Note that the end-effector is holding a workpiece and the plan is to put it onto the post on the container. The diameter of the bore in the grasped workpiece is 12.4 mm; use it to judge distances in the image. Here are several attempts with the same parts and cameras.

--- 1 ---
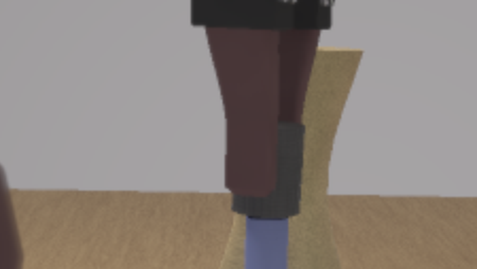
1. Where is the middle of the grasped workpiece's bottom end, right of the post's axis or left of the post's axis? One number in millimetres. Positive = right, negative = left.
-0.4
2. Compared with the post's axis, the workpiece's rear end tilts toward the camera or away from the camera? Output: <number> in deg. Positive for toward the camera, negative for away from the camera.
0
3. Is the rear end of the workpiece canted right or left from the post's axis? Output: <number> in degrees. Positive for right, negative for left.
2
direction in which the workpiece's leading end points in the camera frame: [-0.07, 0.96, 0.25]
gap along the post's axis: 1.5 mm

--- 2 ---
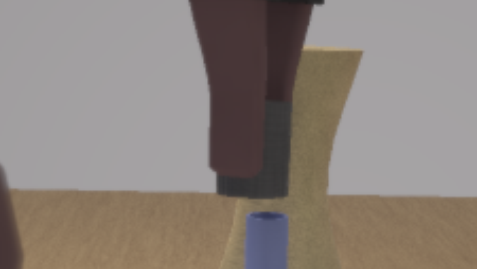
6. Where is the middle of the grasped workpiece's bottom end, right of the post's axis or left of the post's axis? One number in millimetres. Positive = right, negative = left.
-3.9
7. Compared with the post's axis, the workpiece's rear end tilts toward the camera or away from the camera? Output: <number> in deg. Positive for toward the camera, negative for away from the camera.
-3
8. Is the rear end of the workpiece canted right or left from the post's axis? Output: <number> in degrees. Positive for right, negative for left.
1
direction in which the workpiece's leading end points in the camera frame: [-0.05, 0.98, 0.20]
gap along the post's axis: 8.0 mm

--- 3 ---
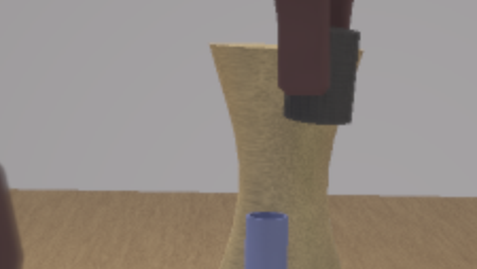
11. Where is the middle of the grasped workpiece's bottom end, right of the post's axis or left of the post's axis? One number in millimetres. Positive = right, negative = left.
12.3
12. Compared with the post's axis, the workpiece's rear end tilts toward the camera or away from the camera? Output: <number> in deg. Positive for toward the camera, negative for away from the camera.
4
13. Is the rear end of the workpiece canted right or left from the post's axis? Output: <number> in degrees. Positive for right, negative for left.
3
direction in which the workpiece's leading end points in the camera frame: [-0.10, 0.94, 0.32]
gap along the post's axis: 25.6 mm

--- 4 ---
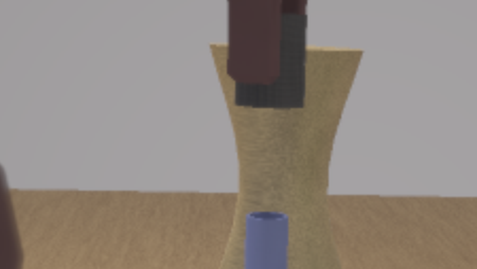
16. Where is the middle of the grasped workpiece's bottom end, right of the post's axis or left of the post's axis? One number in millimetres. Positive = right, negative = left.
0.0
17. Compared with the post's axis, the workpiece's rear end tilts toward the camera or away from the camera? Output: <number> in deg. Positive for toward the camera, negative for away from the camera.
0
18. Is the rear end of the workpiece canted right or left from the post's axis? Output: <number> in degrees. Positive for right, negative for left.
0
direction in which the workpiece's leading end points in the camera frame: [-0.04, 0.97, 0.25]
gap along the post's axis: 28.7 mm

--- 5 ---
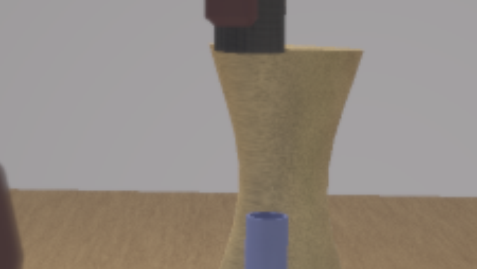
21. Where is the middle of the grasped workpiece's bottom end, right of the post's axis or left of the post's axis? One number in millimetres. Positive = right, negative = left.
-5.2
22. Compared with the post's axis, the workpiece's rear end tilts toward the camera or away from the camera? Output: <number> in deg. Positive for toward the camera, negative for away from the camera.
2
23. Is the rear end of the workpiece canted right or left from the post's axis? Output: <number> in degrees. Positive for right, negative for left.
-1
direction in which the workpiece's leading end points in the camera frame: [-0.03, 0.96, 0.28]
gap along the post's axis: 41.9 mm

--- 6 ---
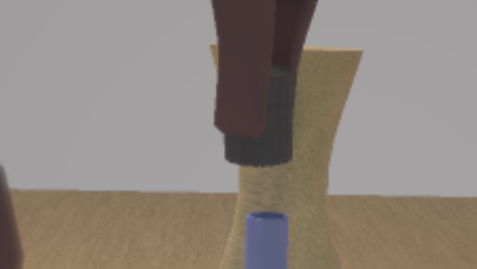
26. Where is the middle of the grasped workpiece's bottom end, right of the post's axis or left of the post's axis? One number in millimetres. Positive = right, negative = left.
-2.5
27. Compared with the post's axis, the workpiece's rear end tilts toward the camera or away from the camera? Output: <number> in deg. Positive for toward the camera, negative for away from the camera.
8
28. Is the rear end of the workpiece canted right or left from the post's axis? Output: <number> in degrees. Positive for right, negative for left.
-2
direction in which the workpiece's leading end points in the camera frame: [-0.02, 0.92, 0.38]
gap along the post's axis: 14.8 mm

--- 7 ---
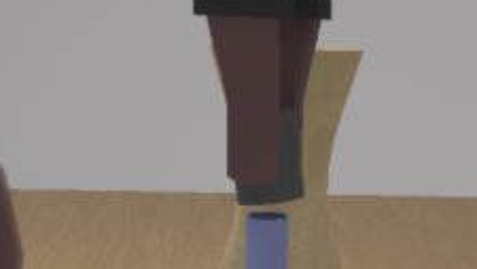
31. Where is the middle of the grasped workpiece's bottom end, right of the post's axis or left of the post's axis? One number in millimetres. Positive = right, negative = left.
0.9
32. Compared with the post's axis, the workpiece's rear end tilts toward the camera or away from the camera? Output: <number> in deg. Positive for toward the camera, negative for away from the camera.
-2
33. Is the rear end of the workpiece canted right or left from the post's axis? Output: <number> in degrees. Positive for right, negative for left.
-8
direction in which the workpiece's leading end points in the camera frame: [0.10, 0.97, 0.22]
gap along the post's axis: 4.1 mm

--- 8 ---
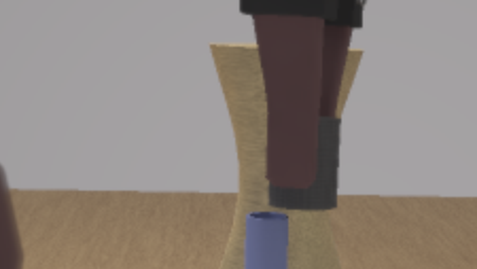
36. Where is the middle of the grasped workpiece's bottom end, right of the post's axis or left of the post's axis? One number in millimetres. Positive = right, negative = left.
9.1
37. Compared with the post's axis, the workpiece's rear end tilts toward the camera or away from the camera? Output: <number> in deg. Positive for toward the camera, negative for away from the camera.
-3
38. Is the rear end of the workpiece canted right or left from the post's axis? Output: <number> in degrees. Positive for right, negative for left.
1
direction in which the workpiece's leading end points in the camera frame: [-0.05, 0.98, 0.21]
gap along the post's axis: 3.4 mm
